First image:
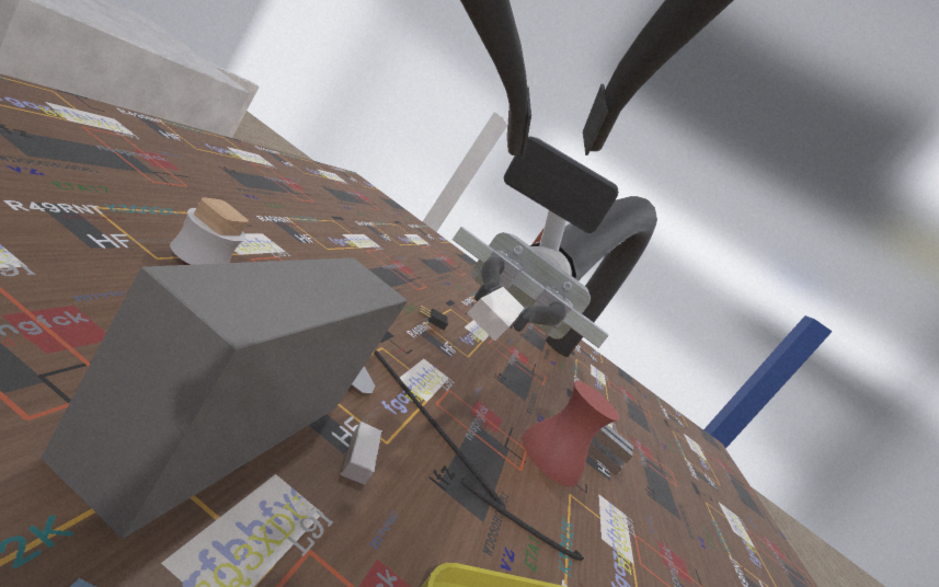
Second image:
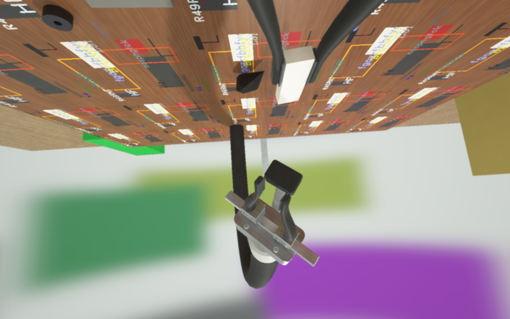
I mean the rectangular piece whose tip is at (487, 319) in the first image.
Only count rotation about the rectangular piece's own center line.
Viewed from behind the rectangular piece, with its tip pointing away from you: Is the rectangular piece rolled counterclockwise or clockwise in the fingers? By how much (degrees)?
counterclockwise, 8°

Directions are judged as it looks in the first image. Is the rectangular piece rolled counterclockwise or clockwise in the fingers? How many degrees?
clockwise, 8°

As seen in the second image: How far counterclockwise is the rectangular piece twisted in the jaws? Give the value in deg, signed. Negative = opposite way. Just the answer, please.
8
